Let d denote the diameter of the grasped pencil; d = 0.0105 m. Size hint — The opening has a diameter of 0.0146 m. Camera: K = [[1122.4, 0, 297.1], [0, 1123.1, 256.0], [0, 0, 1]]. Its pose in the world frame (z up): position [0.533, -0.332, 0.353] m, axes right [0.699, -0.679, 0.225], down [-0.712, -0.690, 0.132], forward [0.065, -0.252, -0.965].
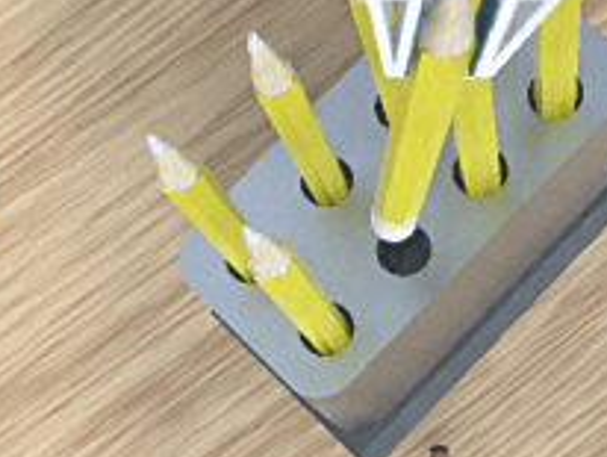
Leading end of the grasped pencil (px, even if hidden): (392, 221)
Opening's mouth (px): (403, 249)
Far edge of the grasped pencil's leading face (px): (386, 205)
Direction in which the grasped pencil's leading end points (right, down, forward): [0.00, 0.27, 0.96]
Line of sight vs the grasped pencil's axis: 18°
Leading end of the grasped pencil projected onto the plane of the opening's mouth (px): (405, 253)
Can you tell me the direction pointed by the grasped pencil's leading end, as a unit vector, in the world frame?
[-0.13, -0.43, -0.89]
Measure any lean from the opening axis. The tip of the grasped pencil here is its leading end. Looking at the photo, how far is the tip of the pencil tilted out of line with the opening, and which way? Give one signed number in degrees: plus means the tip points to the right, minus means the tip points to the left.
-11°
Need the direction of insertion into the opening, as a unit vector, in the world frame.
[0.00, -0.57, -0.82]
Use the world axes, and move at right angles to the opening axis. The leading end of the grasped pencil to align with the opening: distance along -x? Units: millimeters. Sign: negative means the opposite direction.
0
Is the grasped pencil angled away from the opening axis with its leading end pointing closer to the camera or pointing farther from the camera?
Farther
